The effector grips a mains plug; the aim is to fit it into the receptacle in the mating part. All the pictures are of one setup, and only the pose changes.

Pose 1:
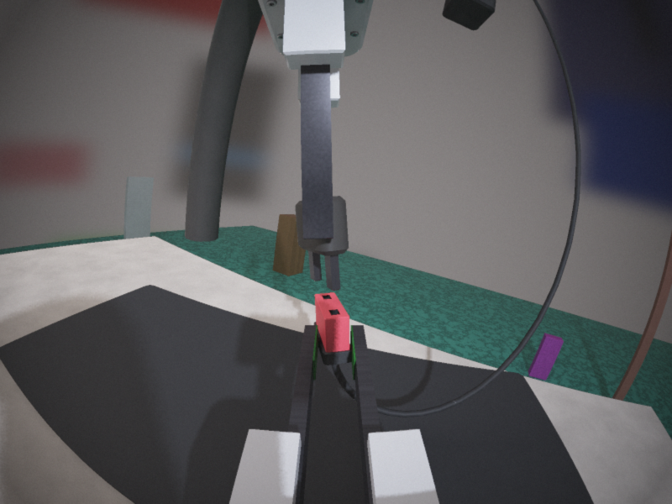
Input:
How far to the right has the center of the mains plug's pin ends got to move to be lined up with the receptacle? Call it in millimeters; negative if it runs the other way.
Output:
2.6
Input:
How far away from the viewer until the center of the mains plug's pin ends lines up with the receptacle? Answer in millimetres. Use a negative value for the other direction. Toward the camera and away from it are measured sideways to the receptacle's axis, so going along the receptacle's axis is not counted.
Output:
1.6
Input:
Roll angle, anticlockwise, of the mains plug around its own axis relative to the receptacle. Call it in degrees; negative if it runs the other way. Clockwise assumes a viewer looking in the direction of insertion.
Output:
14
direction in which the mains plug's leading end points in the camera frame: [0.07, 0.98, 0.17]
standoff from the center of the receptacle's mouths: 11.3 mm

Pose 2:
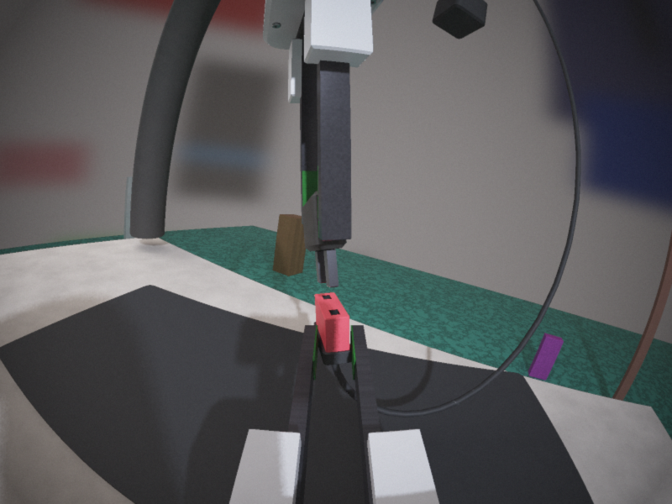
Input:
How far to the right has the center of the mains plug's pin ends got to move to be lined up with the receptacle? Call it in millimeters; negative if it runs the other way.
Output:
1.2
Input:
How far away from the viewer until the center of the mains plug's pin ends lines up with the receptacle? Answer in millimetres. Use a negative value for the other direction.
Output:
6.2
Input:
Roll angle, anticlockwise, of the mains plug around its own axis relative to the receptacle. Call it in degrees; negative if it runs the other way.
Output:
4
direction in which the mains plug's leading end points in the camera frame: [0.08, 1.00, 0.02]
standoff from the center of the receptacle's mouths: 12.3 mm

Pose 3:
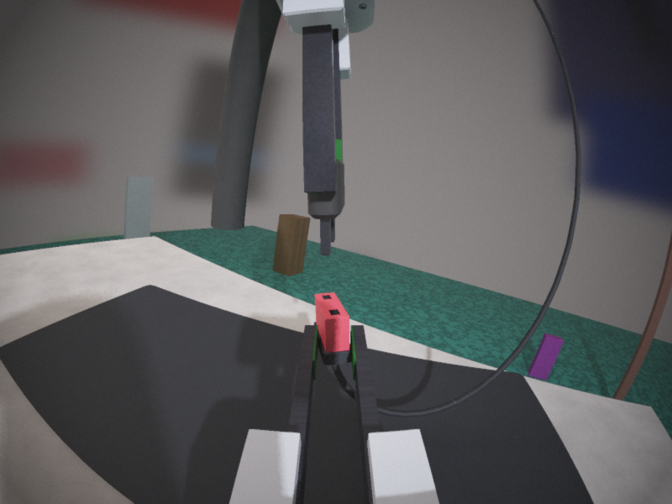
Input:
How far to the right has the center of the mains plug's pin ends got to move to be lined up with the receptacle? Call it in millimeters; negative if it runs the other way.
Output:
-0.1
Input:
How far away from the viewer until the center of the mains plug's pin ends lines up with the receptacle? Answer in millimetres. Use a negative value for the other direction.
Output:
0.0
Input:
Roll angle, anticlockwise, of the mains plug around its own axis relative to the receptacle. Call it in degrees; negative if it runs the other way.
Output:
-16
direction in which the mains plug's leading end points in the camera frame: [0.01, 0.95, 0.31]
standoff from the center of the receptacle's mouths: 29.5 mm

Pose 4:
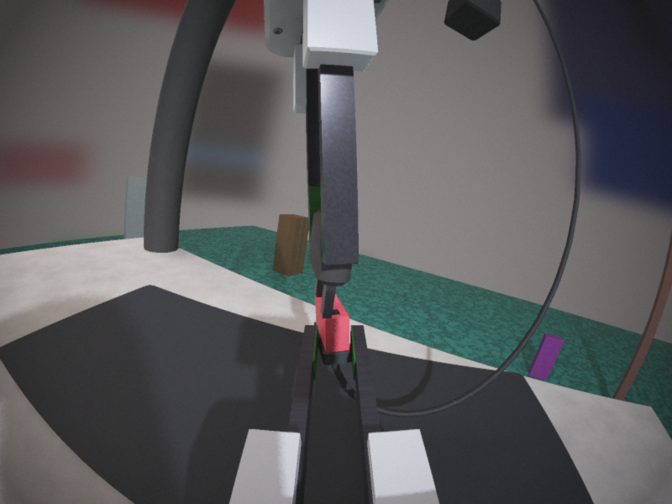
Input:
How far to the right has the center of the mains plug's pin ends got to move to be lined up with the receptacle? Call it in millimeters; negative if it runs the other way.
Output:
4.1
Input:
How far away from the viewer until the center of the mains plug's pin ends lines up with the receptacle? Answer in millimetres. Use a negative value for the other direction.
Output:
11.6
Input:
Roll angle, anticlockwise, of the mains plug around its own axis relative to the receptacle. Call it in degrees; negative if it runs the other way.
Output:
0
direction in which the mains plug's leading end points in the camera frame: [-0.14, 0.95, 0.26]
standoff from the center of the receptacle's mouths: 4.2 mm

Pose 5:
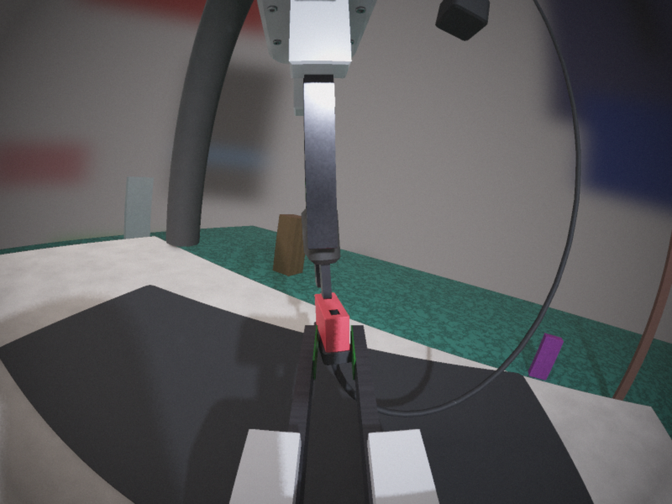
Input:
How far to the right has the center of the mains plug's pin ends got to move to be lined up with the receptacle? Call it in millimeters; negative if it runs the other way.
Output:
3.3
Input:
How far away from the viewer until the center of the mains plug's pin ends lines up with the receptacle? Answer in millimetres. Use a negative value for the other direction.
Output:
0.5
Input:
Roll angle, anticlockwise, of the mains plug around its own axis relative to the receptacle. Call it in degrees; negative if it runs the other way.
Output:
0
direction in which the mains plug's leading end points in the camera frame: [0.06, 0.99, 0.15]
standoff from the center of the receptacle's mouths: 7.1 mm

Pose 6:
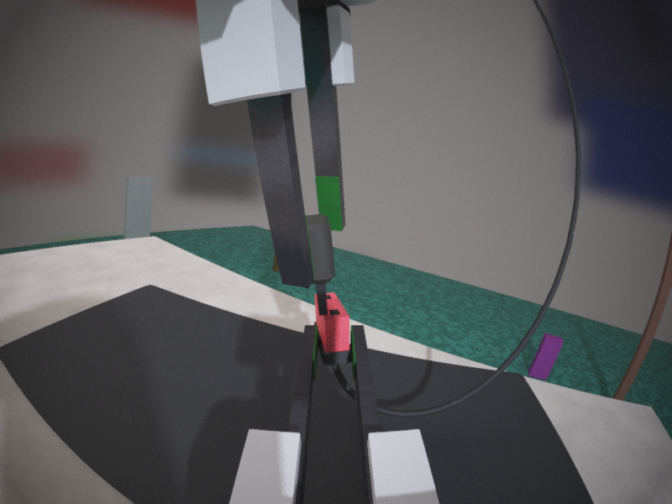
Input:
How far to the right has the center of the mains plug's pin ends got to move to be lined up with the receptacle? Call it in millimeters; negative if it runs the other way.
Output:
3.5
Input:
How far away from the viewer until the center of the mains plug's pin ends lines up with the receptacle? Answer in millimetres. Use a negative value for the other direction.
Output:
4.3
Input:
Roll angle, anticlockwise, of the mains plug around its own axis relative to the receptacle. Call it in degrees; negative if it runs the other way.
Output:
-8
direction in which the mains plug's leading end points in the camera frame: [0.09, 0.96, 0.26]
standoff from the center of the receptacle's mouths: 2.4 mm

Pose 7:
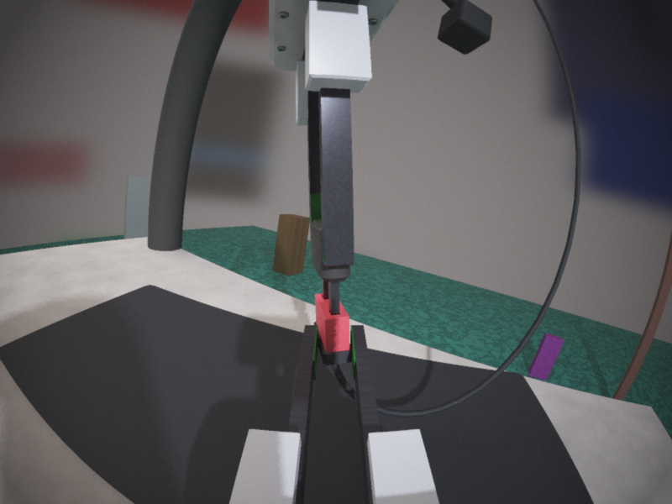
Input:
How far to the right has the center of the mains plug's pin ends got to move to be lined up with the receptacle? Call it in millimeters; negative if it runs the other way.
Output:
0.0
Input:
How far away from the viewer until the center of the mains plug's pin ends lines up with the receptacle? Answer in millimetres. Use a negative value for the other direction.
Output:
0.0
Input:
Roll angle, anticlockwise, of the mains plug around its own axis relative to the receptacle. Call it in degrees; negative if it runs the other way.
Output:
0
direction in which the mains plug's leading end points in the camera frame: [0.02, 0.98, 0.20]
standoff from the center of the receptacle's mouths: 0.1 mm

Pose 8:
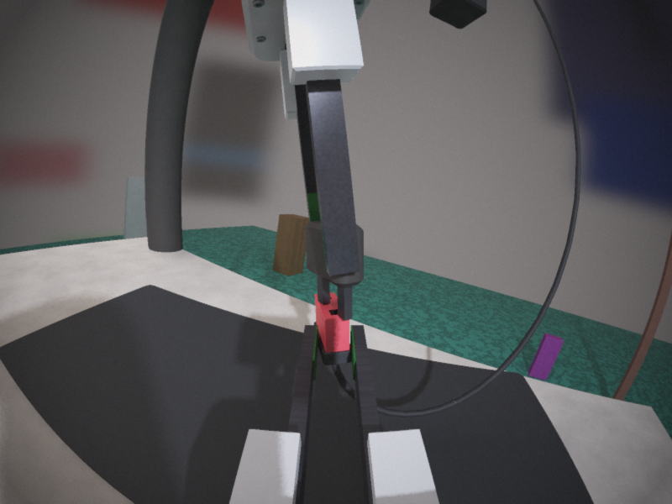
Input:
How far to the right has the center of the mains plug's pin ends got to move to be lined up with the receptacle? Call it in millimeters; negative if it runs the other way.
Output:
-1.6
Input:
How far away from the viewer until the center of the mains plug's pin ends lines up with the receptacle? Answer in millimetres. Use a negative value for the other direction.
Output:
8.7
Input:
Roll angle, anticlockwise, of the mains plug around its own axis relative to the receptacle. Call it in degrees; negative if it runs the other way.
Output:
16
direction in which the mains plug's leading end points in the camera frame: [0.02, 0.98, 0.20]
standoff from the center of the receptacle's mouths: 0.2 mm
